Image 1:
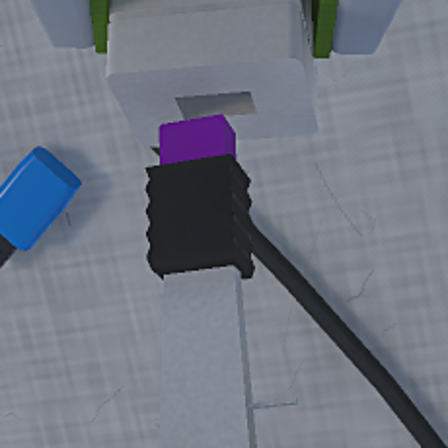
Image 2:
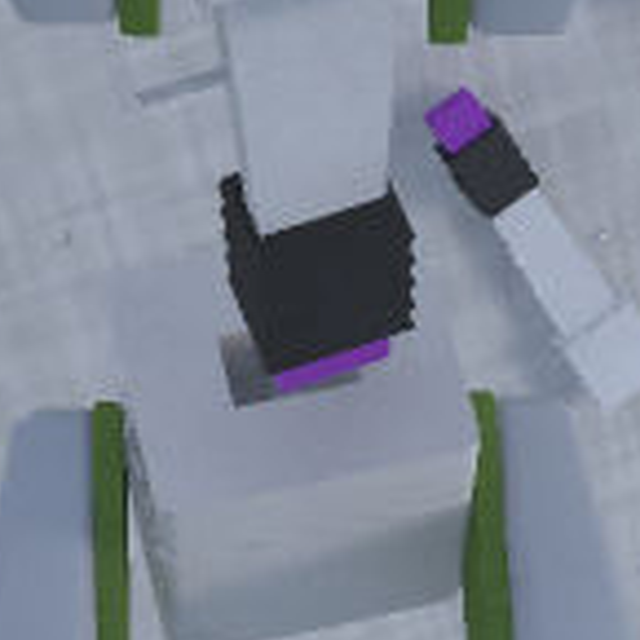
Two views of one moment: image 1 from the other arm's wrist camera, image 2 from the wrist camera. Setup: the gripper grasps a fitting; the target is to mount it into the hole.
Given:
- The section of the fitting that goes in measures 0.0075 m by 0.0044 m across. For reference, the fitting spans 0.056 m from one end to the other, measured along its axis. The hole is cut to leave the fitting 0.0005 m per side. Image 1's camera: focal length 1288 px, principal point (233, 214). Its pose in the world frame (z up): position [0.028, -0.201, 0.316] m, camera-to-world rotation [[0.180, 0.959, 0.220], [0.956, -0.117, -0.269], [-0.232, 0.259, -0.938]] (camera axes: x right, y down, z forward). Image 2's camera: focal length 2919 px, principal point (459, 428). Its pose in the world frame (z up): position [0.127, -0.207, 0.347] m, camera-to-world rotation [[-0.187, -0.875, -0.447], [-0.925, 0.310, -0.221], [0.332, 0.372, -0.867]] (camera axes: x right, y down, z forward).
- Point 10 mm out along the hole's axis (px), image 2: (289, 279)
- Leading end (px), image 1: (197, 126)

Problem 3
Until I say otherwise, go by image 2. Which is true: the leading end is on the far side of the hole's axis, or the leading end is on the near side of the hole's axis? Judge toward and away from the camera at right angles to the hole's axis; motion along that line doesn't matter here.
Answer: Near side
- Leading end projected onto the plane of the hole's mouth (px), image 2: (323, 374)
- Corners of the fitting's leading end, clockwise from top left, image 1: (158, 124), (223, 113), (235, 129), (171, 140)

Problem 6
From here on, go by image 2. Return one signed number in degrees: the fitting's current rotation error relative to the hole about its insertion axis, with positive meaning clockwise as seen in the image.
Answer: -7

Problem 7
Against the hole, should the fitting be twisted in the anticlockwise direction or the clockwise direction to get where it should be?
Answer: clockwise
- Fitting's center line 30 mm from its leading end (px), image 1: (205, 390)

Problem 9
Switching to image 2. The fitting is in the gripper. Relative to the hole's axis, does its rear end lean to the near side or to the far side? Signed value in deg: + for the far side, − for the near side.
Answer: 1

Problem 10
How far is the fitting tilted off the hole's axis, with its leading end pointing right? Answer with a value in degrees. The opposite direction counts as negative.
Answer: 2

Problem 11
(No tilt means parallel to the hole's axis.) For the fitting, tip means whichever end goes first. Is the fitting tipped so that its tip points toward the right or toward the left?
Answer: Its tip points toward the right.
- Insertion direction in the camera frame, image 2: [-0.05, 0.47, 0.88]
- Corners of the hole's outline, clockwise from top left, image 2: (215, 337), (342, 311), (362, 381), (234, 408)
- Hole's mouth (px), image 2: (289, 359)
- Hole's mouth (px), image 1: (216, 105)
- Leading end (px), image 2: (323, 349)
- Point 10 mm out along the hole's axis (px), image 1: (216, 186)

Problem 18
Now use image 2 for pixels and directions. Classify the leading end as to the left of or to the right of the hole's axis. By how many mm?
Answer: Right, 2.2 mm

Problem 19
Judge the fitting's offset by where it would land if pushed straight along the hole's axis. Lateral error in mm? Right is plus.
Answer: 2.2 mm
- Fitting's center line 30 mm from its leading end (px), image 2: (308, 72)
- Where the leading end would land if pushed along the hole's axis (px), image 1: (197, 100)

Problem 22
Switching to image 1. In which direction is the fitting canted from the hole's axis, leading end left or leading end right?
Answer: Left

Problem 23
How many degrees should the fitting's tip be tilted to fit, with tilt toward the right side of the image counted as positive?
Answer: 2°

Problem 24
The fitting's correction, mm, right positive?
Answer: 2.1 mm

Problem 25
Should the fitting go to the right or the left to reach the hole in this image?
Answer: The right
